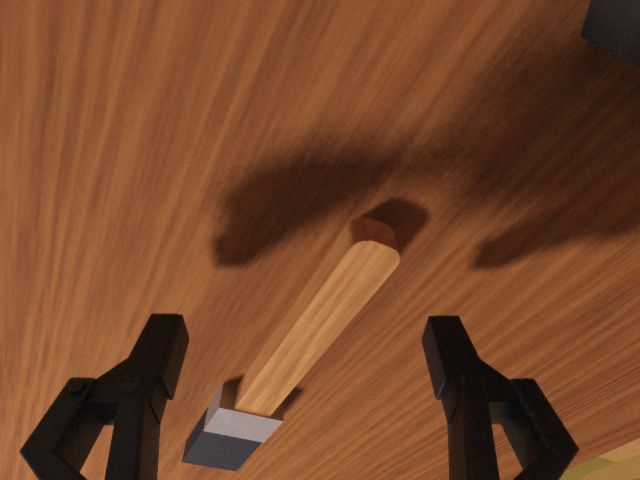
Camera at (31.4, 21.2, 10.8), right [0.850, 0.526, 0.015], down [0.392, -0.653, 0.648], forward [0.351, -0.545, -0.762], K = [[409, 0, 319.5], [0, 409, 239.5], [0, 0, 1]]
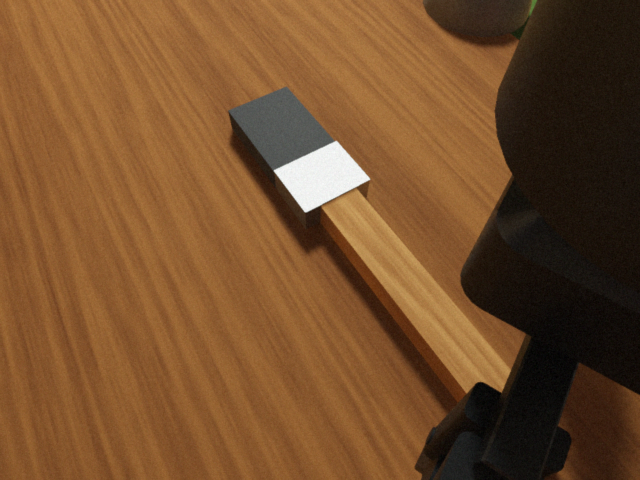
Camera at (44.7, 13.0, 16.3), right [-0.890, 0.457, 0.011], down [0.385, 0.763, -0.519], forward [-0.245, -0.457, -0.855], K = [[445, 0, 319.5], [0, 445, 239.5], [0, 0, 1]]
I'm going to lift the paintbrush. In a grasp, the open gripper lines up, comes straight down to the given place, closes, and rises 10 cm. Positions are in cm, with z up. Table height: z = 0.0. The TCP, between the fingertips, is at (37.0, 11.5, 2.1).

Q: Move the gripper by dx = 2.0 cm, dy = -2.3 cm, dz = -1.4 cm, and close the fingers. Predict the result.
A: It's held firmly, and lifts cleanly.

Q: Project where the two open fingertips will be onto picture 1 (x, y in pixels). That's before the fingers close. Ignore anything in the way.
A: (221, 344) and (417, 345)

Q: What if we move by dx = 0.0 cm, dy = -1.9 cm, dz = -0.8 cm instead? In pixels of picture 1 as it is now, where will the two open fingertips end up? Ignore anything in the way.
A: (173, 336) and (386, 337)

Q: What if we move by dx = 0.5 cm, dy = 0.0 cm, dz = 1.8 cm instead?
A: (190, 378) and (449, 378)

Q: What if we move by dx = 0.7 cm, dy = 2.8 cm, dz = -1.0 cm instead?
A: (244, 262) and (490, 265)
